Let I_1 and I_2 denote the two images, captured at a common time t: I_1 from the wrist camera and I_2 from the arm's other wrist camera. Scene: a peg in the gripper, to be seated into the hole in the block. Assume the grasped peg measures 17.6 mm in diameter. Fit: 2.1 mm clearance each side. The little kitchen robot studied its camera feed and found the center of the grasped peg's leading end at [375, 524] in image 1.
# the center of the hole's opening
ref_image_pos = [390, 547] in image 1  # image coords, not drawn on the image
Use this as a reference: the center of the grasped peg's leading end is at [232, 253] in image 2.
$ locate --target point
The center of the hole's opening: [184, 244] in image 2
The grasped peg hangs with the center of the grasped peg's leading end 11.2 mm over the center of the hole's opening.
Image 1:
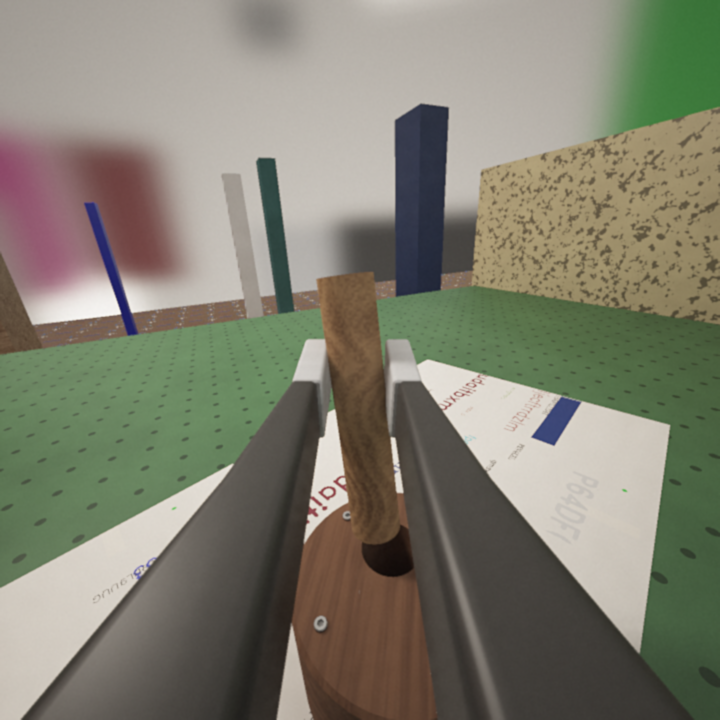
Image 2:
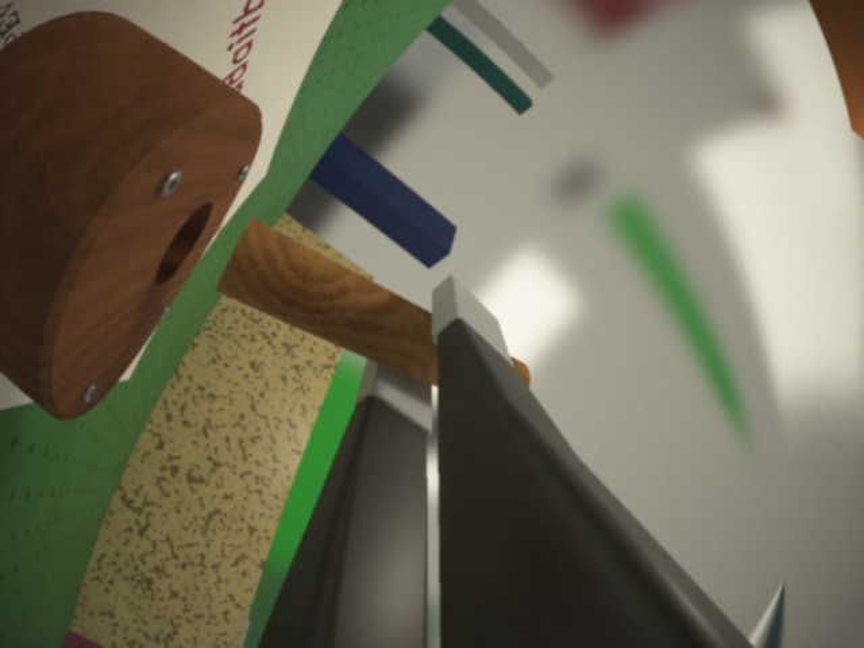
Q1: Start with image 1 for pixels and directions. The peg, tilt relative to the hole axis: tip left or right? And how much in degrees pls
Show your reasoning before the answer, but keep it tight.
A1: Tip at [375, 524]
50 mm back along its center line: [359, 394]
If it were straight, that would be at [371, 404]
The difference has a component of 12.2 px left
At about 3.14 px/mm, that's 12.2 / 3.14 = 3.9 mm
Its back end leans asin(3.9 / 50) = 4° that way, so its tip points right
Answer: 4° right
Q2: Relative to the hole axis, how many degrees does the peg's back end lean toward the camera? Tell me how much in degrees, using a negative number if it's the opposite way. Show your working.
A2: If it were straight, the peg would be seen about 40° from end-on
It's seen about 49° from end-on
Its back end leans 49 - 40 = 9° away from the camera, so its tip points toward the camera
Answer: -9
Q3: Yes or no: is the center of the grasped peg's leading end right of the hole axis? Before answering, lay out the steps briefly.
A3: Tip at [375, 524], hole at [390, 547]
Gap along the axis ≈ 11.2 mm
Pushed straight in, it lands at [376, 546]
Its miss has a component of 13.6 px left
Scale that way ≈ 2.67 px/mm
Offset = 13.6 / 2.67 = 5.1 mm
Answer: no
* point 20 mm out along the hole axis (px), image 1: [389, 507]
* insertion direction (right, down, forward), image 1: [0.05, 0.93, 0.36]
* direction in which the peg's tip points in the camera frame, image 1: [0.12, 0.97, 0.21]
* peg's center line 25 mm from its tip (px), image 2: [329, 301]
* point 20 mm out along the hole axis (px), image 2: [253, 293]
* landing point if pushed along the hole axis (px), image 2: [193, 225]
